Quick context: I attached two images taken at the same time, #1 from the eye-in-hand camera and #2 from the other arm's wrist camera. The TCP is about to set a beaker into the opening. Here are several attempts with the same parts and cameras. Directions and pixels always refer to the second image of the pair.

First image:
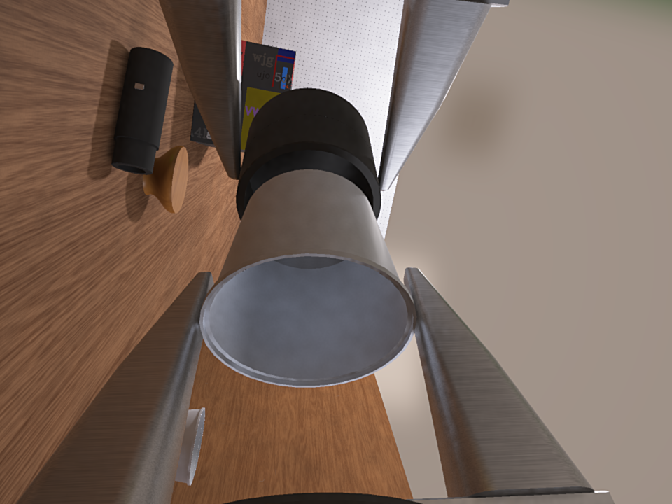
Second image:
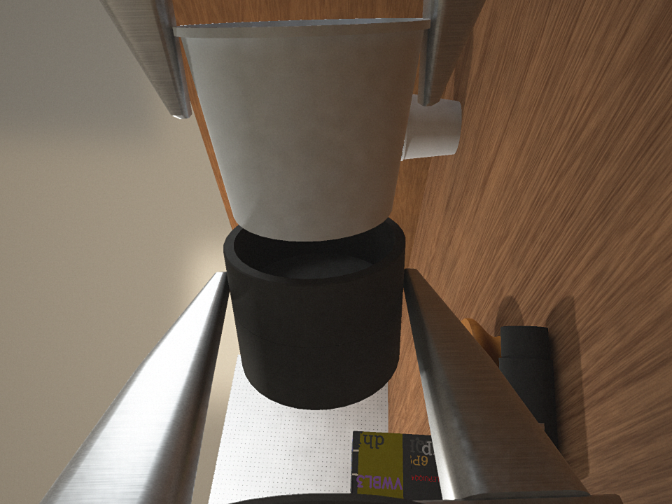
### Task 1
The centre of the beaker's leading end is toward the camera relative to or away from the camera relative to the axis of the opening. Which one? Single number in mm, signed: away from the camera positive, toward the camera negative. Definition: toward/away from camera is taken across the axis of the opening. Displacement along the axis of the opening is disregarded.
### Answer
0
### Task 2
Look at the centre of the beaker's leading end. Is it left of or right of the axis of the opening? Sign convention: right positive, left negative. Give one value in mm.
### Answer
0

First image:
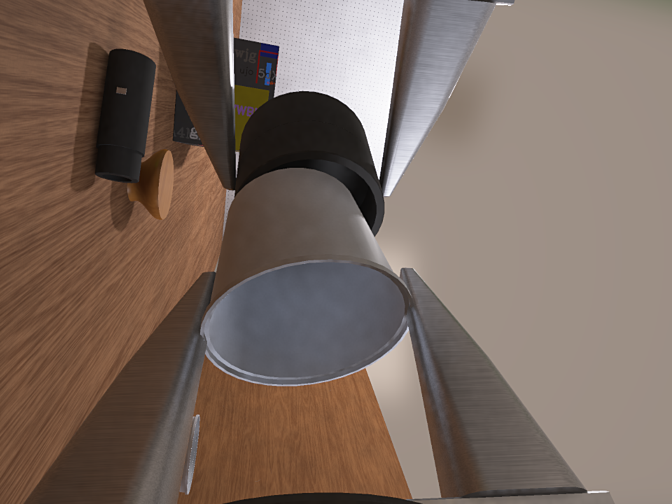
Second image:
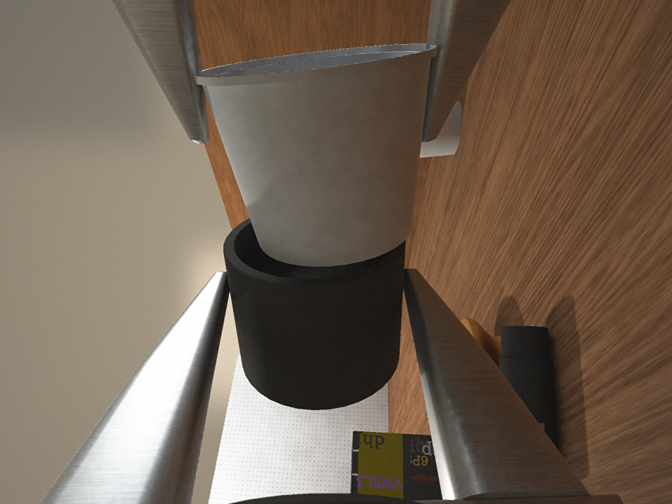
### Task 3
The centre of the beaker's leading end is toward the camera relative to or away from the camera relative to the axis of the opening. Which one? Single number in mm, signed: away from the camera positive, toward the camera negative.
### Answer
1
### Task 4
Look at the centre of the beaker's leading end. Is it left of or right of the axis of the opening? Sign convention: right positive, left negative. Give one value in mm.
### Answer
7

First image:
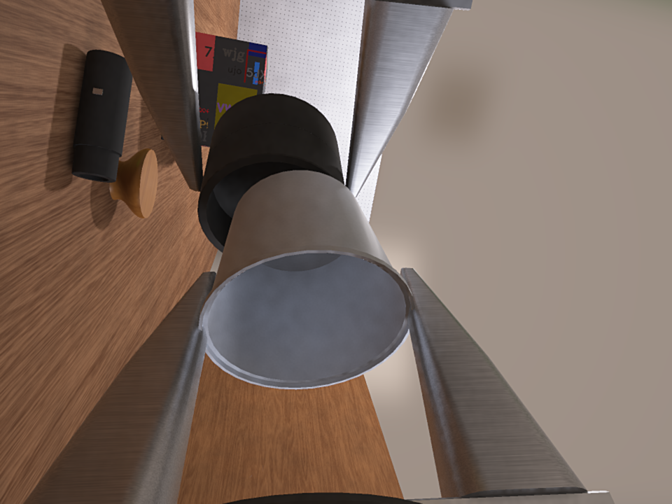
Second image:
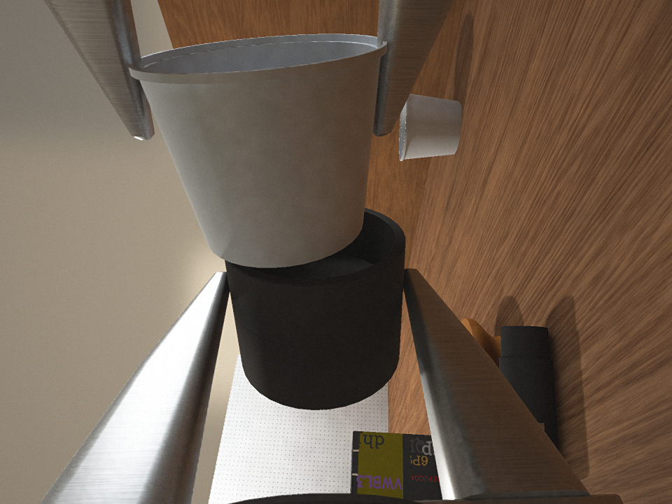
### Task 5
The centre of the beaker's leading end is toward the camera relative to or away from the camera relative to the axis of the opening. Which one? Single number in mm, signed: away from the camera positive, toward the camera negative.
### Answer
0
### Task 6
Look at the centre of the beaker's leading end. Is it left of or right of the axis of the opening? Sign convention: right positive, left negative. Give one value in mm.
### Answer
-10

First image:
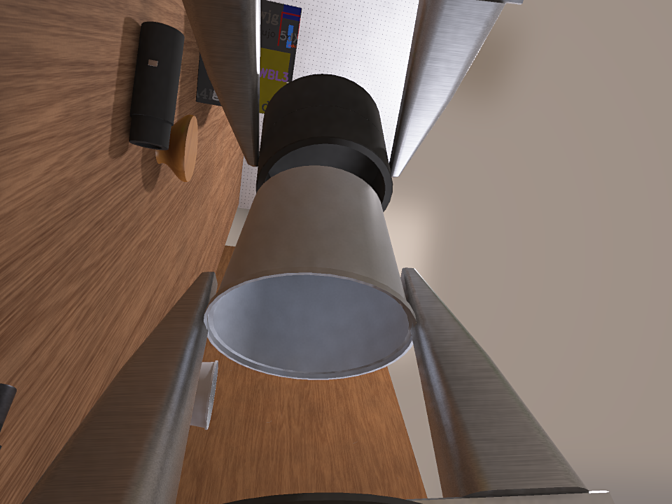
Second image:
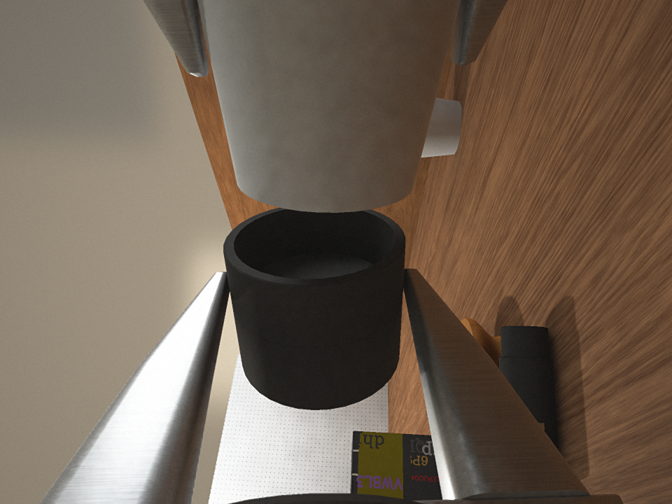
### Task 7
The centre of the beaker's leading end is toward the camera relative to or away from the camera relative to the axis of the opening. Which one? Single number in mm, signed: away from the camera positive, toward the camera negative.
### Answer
-9
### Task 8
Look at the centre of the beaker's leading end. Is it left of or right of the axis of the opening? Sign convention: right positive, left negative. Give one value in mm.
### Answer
4

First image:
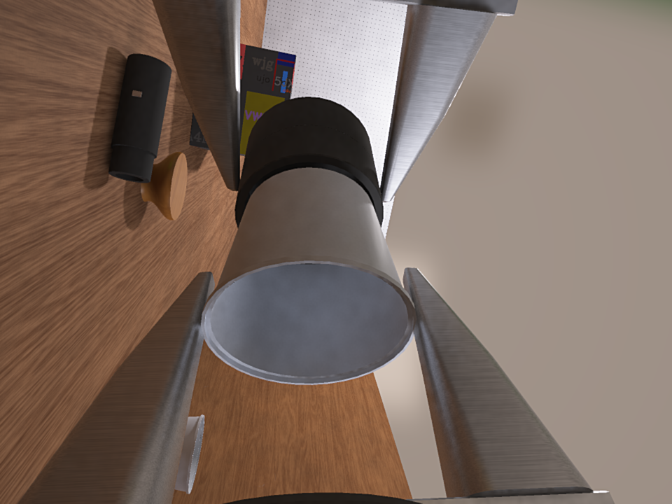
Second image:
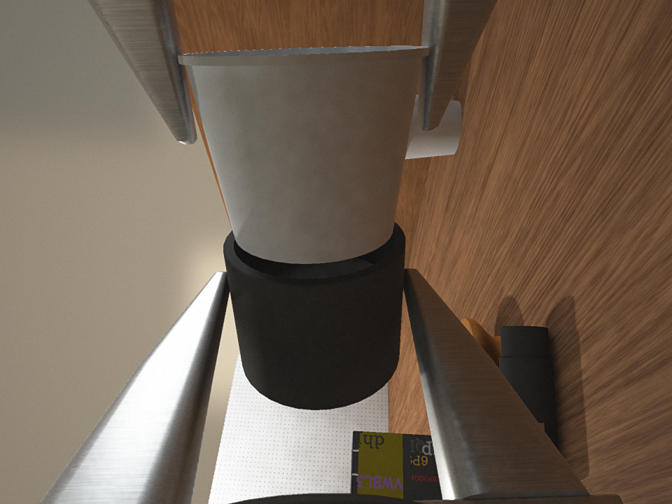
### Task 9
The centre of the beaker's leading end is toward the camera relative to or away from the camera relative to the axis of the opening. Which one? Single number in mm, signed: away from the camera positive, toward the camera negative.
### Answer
-3

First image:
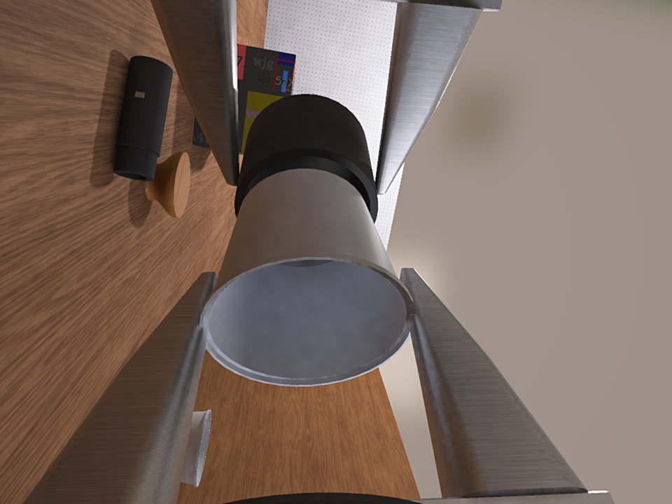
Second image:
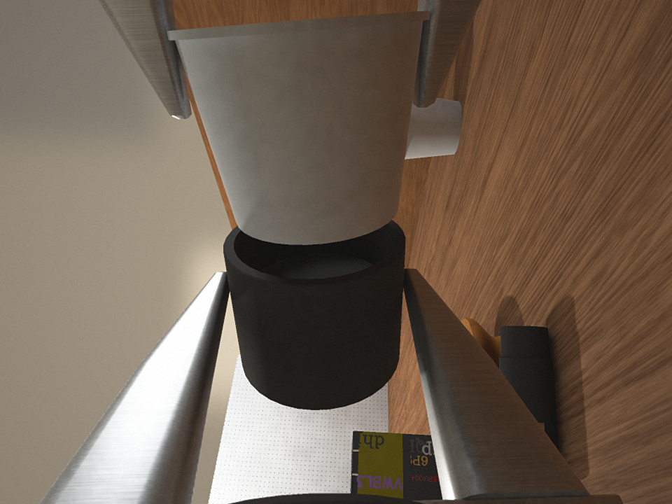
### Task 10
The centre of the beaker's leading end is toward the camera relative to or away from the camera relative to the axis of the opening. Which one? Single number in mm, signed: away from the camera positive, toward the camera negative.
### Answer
-4
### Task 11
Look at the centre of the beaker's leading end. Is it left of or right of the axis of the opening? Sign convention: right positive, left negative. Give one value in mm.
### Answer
1
